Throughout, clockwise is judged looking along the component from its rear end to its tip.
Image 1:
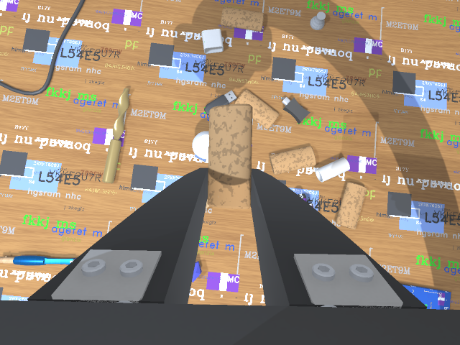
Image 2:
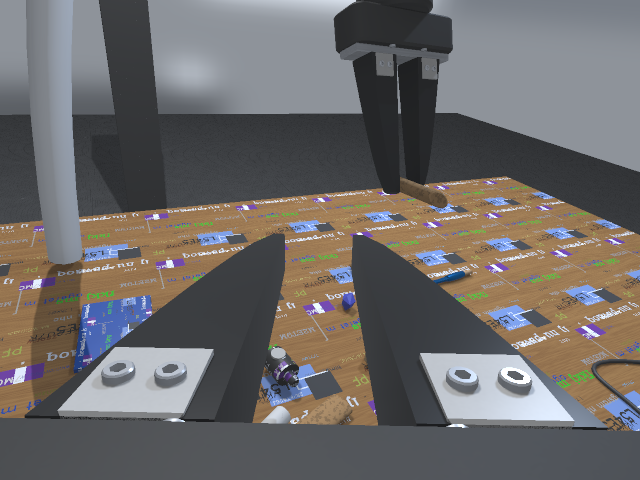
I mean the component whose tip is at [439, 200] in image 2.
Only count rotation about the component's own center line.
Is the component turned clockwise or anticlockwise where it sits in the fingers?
anticlockwise

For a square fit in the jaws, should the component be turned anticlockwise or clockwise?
clockwise
